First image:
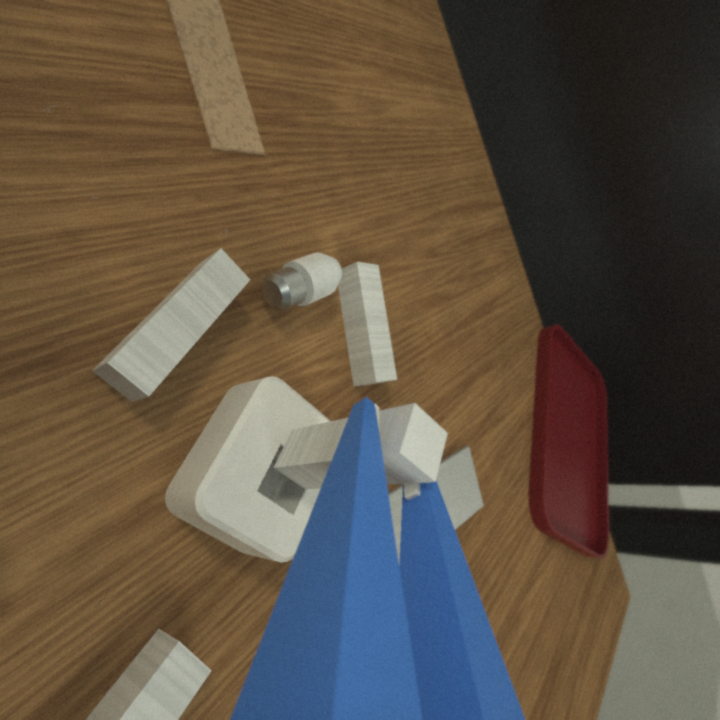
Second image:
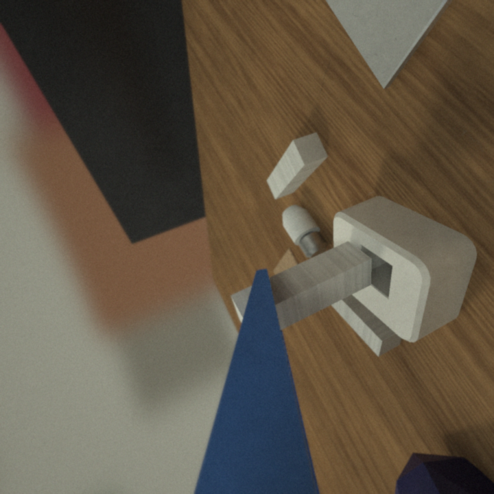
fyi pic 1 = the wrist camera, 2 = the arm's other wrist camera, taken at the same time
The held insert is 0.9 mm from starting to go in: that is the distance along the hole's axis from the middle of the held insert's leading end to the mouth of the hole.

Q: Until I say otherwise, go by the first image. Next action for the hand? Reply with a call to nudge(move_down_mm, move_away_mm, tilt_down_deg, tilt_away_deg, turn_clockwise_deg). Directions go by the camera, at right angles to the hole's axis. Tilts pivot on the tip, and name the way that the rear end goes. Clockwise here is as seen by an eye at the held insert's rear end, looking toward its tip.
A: nudge(6.8, -3.7, 4, 2, 0)
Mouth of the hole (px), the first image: (287, 479)
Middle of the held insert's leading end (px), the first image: (298, 459)
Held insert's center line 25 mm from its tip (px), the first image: (345, 453)
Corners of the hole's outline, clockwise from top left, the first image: (281, 445), (314, 469), (294, 514), (258, 490)
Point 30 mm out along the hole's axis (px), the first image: (348, 481)
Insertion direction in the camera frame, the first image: [-0.70, 0.17, 0.69]
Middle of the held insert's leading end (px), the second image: (359, 262)
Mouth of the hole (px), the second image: (374, 271)
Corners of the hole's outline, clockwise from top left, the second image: (360, 245), (391, 266), (387, 298), (359, 275)
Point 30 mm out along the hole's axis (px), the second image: (312, 300)
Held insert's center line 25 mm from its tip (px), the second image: (309, 286)
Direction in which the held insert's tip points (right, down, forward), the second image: [0.90, -0.39, 0.18]
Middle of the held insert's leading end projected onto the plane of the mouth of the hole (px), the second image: (361, 261)
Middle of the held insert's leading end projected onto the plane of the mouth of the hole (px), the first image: (297, 459)

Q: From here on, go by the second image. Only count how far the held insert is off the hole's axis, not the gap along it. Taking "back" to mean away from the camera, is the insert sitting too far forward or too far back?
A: too far back

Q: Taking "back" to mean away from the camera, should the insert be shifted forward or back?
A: forward
